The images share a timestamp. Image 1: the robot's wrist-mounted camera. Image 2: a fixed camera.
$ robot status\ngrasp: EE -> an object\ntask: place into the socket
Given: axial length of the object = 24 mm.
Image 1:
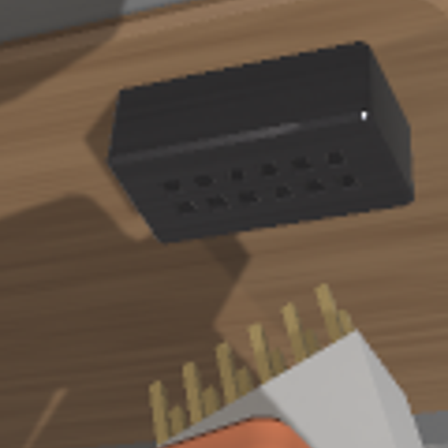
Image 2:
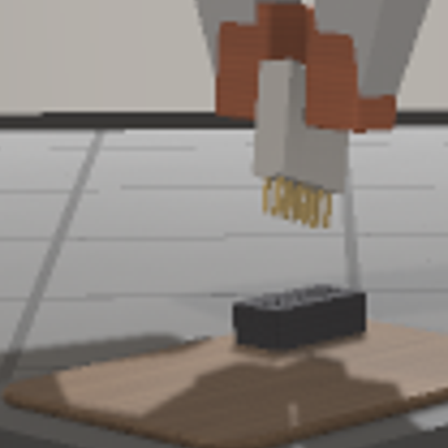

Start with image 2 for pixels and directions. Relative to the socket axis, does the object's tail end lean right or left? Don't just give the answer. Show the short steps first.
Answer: Tip at (296, 220)
10 mm back along its center line: (300, 158)
If it were straight, that would be at (293, 157)
The difference has a component of 7.4 px right
At about 6.32 px/mm, that's 7.4 / 6.32 = 1.2 mm
Its tail end leans asin(1.2 / 10) = 7° that way, so its tip points left
So: right

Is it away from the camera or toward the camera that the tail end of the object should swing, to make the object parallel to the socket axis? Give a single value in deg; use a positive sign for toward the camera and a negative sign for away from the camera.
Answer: +19

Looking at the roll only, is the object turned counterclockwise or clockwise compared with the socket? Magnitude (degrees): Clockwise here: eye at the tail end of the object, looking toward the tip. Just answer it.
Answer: counterclockwise, 8 deg

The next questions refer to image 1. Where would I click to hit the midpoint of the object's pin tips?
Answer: (249, 351)

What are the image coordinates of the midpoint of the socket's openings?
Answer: (258, 185)

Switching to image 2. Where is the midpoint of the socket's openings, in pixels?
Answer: (299, 296)

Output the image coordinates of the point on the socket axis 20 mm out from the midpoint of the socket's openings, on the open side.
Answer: (293, 172)

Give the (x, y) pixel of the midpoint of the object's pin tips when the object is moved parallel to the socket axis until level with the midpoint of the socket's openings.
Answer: (299, 296)

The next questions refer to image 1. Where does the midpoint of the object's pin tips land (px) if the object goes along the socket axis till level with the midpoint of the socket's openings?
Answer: (258, 185)
